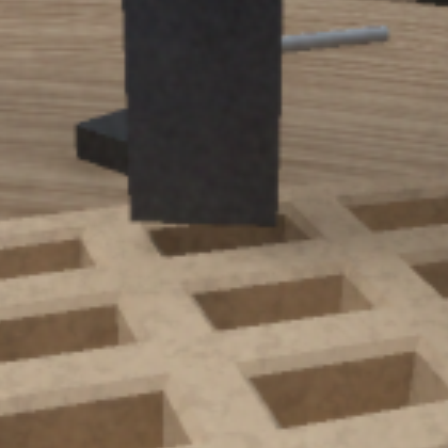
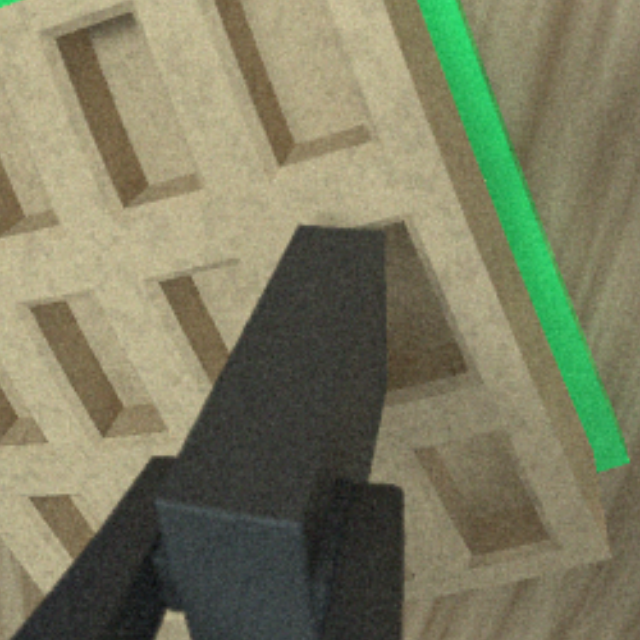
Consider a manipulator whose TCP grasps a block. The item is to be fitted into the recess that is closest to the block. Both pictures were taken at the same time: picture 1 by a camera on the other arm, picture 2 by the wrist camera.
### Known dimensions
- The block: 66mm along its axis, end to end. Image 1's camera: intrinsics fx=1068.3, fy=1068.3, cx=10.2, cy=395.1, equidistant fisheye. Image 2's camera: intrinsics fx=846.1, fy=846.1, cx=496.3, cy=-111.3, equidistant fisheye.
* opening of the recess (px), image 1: (230, 227)
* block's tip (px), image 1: (204, 211)
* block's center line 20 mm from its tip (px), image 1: (204, 119)
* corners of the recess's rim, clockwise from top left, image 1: (147, 221), (285, 205), (314, 234), (169, 252)
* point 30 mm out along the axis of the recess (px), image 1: (232, 94)
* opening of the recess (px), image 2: (391, 317)
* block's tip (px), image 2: (344, 307)
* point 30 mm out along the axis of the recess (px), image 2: (369, 420)
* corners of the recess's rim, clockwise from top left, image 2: (310, 250), (402, 225), (469, 378), (382, 399)
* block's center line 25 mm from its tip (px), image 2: (316, 393)
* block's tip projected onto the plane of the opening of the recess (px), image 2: (350, 288)
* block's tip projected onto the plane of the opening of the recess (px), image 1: (204, 240)
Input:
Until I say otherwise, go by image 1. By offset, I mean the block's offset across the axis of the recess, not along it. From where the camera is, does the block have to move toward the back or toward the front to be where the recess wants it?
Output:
back
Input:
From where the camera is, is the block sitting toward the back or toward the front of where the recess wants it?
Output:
front
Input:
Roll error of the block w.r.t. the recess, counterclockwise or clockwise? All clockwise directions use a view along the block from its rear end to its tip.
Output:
clockwise
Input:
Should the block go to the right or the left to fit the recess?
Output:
It should go to the right.
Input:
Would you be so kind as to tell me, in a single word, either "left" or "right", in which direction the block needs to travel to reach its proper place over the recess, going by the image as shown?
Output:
right
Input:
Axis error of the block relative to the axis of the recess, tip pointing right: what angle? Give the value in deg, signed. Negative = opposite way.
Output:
0
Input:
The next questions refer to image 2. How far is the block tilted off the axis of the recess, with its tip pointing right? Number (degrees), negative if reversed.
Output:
0
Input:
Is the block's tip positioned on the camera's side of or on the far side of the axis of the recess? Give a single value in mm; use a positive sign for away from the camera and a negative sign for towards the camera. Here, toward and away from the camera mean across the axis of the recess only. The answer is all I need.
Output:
-4
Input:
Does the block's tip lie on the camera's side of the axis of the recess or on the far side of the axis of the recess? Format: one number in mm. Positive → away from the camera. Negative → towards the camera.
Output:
-4
